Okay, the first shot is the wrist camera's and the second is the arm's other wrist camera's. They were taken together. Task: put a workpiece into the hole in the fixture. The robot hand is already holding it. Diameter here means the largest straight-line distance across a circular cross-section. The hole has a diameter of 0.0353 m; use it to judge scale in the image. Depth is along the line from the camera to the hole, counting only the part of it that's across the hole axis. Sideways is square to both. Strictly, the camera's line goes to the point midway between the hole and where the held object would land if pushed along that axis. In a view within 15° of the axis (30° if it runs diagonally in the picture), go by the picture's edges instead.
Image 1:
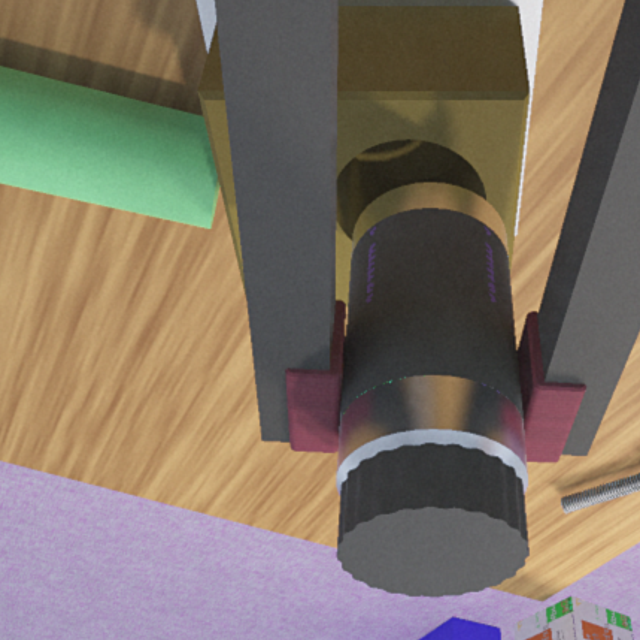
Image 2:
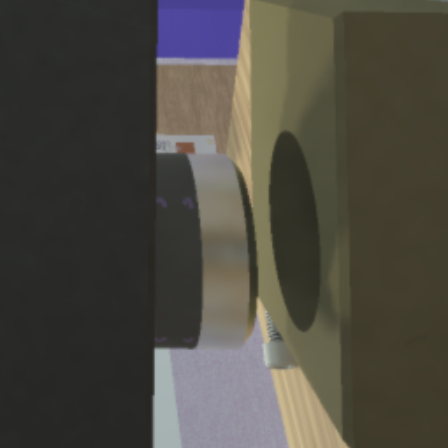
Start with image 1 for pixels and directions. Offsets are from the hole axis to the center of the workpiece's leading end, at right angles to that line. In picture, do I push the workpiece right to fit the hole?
No
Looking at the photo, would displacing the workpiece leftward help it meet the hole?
Yes
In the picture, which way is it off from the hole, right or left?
right
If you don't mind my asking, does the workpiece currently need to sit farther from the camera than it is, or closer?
closer
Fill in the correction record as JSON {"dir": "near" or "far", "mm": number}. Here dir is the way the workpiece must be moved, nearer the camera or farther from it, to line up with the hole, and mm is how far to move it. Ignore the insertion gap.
{"dir": "near", "mm": 1}
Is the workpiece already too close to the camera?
No
